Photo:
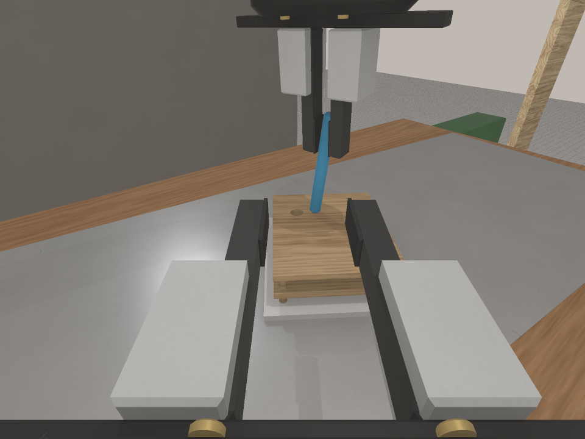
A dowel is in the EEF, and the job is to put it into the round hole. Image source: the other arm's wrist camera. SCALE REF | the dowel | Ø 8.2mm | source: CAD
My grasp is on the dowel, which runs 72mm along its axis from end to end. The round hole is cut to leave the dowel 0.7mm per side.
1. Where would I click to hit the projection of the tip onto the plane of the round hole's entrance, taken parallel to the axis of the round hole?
(314,211)

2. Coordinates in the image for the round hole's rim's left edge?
(290,212)

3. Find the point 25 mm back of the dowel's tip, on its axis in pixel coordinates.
(319,181)

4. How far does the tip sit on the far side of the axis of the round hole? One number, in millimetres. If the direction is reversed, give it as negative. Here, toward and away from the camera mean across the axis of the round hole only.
+1.5

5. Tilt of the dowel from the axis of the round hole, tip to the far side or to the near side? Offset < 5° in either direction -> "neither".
neither

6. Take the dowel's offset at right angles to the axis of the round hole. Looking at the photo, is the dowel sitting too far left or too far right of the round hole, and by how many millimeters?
Too far right, 13.3 mm

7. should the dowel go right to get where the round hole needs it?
no

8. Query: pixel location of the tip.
(314,211)

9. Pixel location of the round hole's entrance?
(296,212)

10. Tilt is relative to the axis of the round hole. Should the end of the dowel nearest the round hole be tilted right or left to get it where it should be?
right

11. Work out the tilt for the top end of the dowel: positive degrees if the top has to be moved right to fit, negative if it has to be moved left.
-6°
